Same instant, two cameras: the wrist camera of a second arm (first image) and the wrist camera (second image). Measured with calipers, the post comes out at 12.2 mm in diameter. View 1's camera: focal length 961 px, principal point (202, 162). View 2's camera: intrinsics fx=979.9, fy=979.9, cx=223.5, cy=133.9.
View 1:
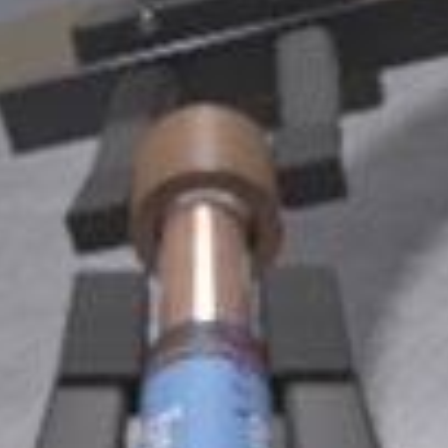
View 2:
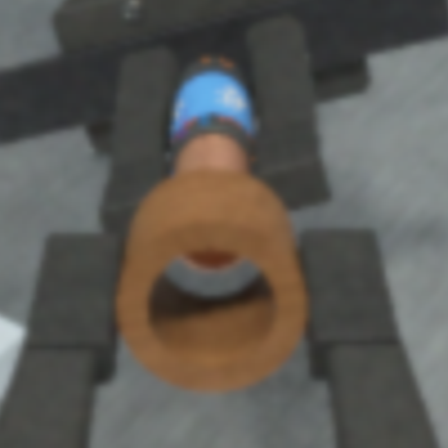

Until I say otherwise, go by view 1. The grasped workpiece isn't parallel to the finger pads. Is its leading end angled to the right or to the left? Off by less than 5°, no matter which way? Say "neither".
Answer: neither

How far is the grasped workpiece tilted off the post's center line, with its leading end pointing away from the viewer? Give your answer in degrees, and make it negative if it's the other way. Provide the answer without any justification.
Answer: 0

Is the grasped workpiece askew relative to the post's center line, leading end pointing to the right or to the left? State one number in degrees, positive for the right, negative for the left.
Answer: 0

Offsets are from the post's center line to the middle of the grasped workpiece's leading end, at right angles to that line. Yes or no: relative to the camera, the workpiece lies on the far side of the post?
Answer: Yes

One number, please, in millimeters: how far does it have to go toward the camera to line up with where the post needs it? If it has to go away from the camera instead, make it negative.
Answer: +1 mm

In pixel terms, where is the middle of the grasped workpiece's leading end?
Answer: (207, 235)

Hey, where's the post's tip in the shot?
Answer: (203, 229)

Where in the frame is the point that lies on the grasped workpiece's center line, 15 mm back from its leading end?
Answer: (206, 181)

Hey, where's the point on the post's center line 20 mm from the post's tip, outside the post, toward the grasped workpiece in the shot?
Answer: (203, 158)

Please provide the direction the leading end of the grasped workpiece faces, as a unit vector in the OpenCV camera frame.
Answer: [0.01, 0.52, -0.85]

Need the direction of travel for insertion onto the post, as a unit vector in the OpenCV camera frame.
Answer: [0.01, 0.52, -0.85]

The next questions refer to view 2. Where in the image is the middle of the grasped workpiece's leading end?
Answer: (211, 244)

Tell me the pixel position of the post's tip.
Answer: (212, 235)

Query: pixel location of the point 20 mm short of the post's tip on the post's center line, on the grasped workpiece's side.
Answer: (213, 301)

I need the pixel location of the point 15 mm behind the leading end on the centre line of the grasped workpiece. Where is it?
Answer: (211, 293)

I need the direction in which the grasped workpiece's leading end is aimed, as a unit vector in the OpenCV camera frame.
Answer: [-0.01, -0.30, 0.95]

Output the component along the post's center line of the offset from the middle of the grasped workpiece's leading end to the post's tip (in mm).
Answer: 0 mm

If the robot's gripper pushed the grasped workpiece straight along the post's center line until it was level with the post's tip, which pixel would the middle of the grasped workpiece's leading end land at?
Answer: (211, 244)

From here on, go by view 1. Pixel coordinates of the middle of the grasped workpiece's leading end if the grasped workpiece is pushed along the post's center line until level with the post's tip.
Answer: (207, 236)

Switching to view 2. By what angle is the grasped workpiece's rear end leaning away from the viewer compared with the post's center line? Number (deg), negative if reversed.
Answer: 0
